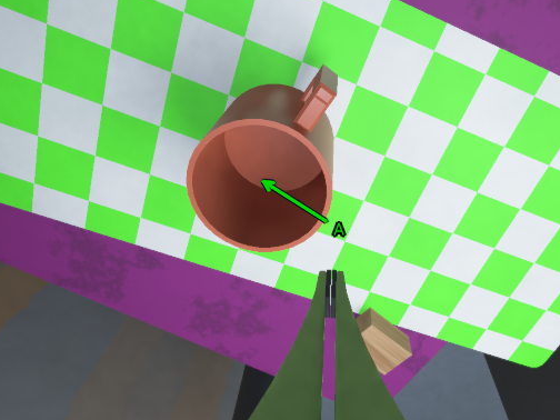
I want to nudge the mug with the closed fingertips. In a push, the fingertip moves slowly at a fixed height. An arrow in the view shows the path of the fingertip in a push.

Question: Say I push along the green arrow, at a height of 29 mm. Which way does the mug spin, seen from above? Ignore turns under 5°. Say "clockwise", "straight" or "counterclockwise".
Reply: clockwise
